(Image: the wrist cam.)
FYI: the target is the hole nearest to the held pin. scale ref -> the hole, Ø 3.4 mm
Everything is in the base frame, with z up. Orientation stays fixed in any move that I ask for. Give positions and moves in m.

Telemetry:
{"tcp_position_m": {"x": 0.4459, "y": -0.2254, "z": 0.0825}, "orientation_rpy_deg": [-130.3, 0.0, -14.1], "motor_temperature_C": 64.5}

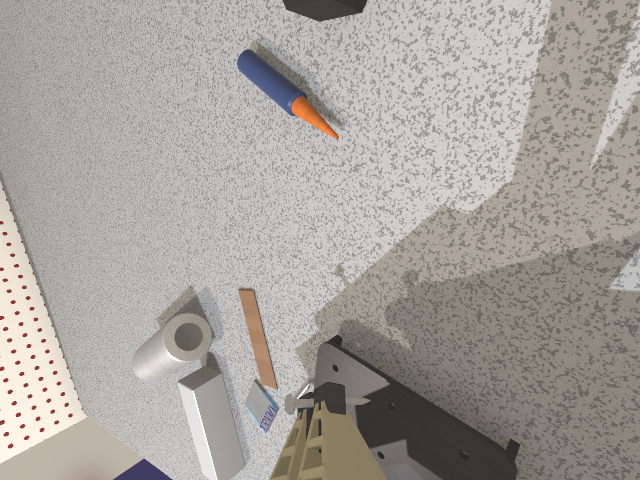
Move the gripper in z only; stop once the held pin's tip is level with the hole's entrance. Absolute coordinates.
{"x": 0.4459, "y": -0.2254, "z": 0.0755}
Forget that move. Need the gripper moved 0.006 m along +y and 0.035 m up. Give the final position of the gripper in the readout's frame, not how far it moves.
{"x": 0.4459, "y": -0.2194, "z": 0.1175}
